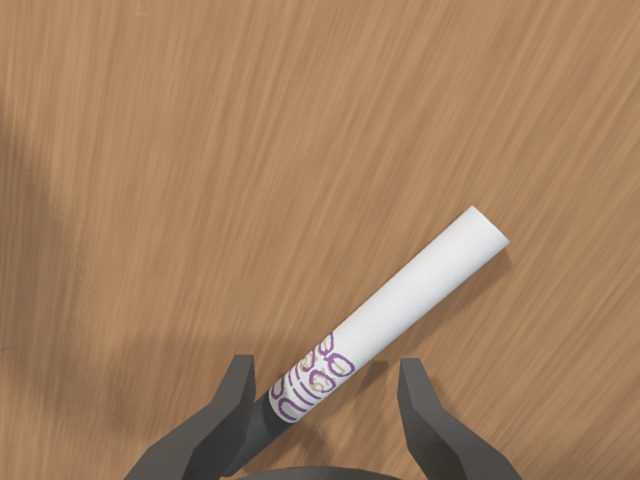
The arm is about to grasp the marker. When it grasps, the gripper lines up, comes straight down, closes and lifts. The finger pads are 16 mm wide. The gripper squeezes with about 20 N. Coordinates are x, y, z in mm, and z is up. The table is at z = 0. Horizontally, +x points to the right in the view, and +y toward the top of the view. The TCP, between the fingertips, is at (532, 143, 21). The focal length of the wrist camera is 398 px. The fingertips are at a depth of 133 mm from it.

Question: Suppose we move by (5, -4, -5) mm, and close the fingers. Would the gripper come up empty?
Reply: Yes.

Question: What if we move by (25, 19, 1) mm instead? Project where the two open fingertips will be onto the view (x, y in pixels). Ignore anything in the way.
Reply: (331, 330) and (485, 333)

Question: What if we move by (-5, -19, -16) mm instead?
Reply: (251, 385) and (374, 388)

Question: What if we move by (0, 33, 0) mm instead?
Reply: (248, 287) and (406, 290)

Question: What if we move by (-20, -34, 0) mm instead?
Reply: (206, 446) and (336, 450)
